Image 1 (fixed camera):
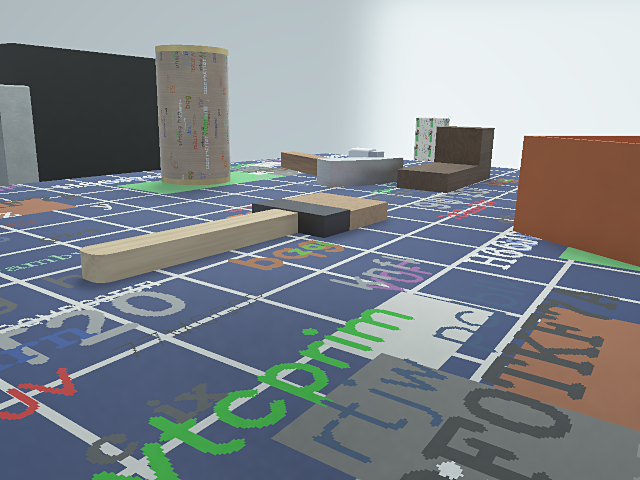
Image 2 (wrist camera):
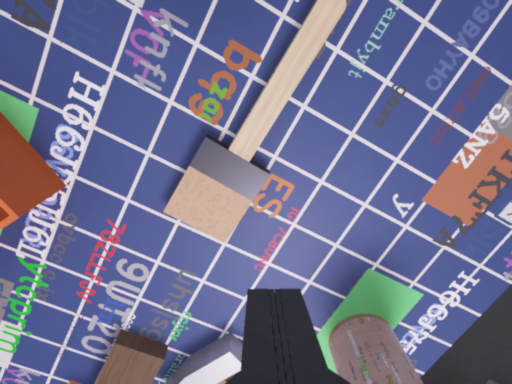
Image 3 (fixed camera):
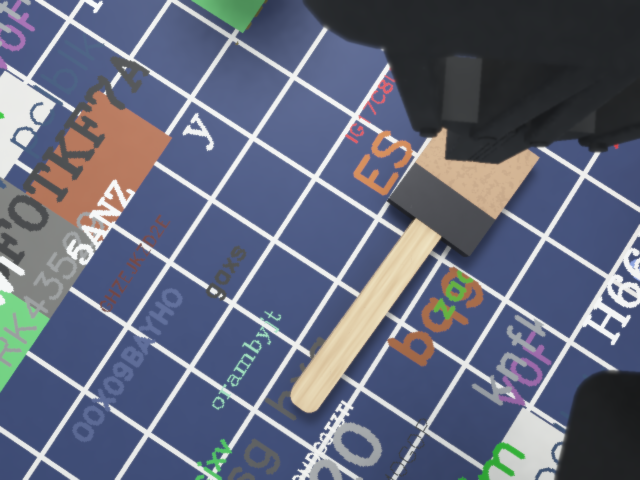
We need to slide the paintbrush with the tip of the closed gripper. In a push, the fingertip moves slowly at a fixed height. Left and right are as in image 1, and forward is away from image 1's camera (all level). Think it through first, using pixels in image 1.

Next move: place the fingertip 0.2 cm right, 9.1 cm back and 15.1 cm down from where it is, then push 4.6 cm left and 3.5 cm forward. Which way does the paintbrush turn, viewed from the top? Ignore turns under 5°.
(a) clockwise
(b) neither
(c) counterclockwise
Center of mass: (283, 220)
Path: (254, 247) to (174, 228)
Looking along the push, its line passes 6.3 cm left of the center of mass.
Pushing on the left turns it clockwise.
Answer: a
